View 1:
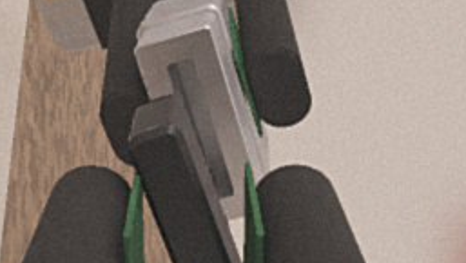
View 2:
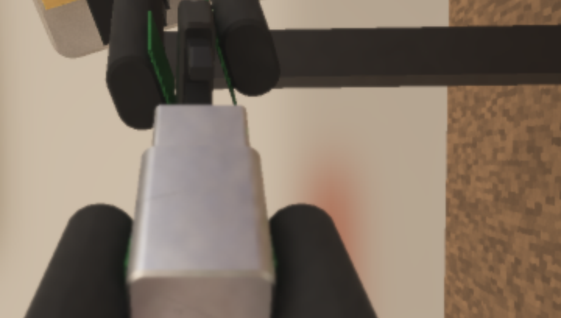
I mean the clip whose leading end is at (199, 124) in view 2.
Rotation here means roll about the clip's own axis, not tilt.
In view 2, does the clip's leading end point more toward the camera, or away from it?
toward

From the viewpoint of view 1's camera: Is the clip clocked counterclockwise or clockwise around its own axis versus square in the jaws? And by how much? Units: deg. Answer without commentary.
counterclockwise, 19.3°

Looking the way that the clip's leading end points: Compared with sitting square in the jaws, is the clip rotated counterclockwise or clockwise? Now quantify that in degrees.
counterclockwise, 19.3°
